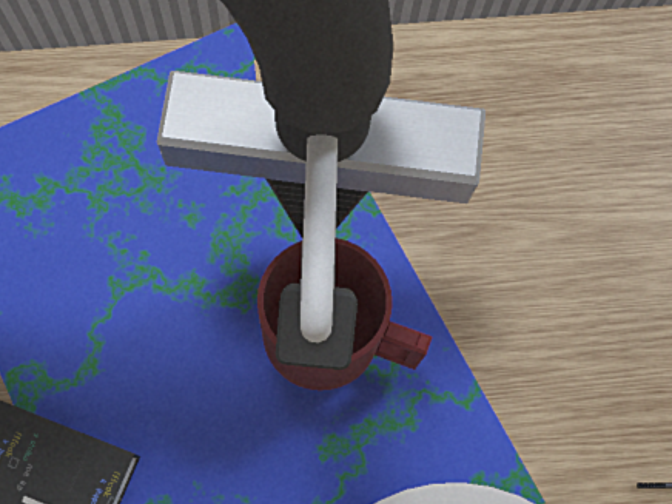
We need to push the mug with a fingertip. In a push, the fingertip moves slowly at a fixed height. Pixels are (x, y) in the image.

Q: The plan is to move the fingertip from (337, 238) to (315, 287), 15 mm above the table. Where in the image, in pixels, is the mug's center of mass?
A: (330, 324)

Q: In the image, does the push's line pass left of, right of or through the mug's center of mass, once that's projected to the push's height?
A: Left of it

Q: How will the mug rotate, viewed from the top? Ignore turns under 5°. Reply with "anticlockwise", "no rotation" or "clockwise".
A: anticlockwise
